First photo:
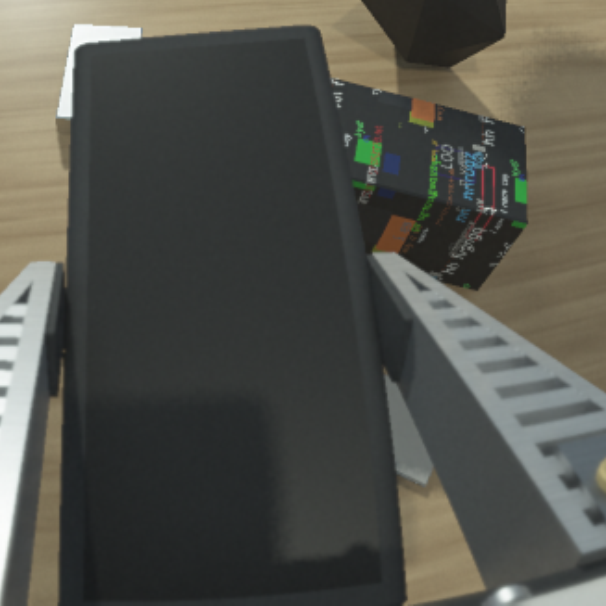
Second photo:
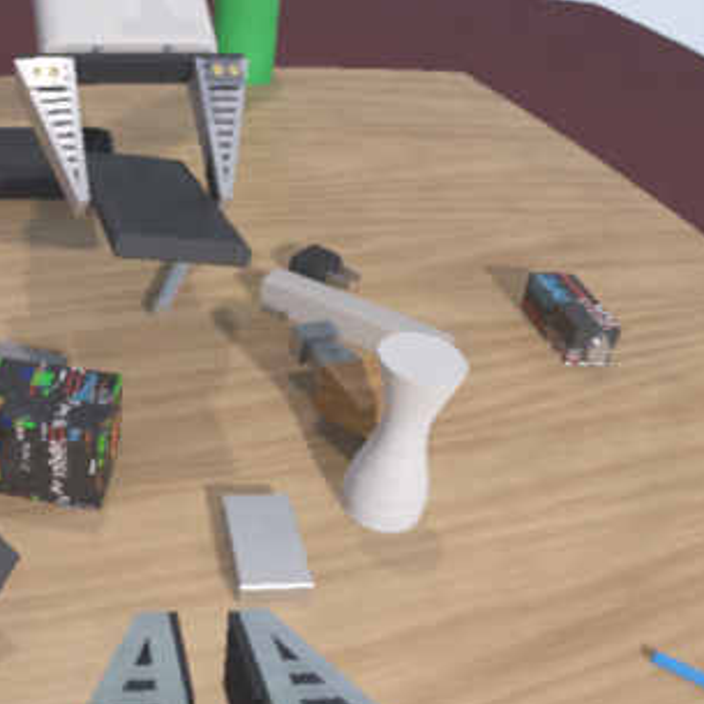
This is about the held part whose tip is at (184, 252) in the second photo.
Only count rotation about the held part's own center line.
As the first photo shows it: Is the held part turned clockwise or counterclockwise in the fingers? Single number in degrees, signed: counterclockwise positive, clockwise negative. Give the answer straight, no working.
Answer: 7

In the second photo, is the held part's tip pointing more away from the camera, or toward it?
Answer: Toward

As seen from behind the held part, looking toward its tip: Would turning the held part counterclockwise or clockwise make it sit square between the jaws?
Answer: Clockwise
